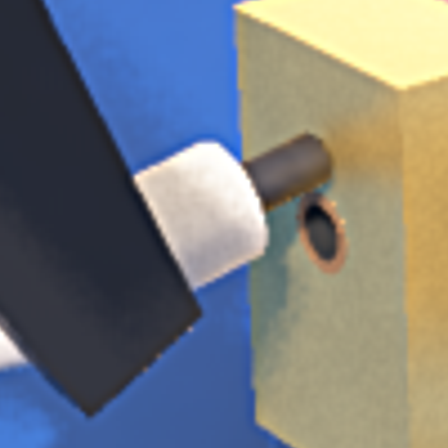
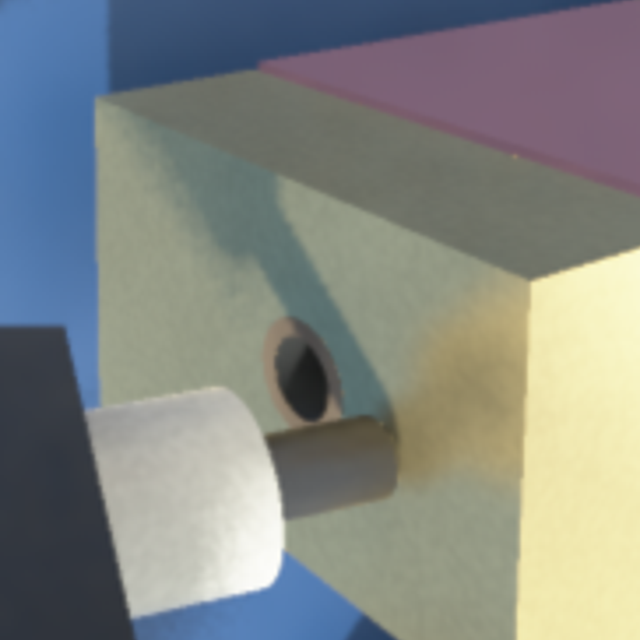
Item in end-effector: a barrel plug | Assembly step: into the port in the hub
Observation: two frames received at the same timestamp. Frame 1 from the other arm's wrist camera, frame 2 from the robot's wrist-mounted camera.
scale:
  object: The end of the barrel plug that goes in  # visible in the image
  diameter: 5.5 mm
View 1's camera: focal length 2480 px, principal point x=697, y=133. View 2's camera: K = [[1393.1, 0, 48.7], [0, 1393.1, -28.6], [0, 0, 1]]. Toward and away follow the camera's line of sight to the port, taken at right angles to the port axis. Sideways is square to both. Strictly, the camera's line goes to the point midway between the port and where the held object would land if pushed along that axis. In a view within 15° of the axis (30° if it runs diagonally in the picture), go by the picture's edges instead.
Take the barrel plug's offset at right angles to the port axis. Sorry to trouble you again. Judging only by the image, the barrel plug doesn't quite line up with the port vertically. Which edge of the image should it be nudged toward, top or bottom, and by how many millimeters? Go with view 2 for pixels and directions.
Top, 6 mm
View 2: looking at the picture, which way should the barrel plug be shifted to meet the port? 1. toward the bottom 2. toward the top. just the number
2
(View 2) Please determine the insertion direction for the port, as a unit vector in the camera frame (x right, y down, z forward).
[0.87, -0.10, 0.48]
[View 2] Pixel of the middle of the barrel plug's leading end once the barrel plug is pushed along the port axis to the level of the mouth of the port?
x=390, y=452
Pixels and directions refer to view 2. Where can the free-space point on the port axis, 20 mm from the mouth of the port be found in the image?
x=63, y=452
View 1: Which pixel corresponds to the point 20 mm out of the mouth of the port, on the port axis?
x=149, y=287
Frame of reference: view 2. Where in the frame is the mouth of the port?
x=301, y=378
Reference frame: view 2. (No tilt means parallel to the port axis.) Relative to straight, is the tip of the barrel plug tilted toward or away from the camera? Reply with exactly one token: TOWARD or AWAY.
TOWARD
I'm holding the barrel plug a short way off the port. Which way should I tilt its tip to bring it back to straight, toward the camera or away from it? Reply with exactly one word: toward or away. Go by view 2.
away
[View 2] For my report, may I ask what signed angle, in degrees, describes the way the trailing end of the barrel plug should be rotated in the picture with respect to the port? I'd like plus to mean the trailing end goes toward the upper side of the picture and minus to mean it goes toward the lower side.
-6°
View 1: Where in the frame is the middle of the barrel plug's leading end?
x=321, y=154
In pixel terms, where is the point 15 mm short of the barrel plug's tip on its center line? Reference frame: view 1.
x=195, y=217
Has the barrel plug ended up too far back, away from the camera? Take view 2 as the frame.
No
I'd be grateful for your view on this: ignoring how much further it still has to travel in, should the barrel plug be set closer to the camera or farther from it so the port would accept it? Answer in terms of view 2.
farther
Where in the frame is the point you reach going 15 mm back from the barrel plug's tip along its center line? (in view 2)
x=180, y=496
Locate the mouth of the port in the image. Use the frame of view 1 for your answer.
x=321, y=232
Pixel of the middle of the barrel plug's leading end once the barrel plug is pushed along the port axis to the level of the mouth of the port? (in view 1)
x=326, y=152
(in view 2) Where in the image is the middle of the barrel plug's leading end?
x=385, y=454
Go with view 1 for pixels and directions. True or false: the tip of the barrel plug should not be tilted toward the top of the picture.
True
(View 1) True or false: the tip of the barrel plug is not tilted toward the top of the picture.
False
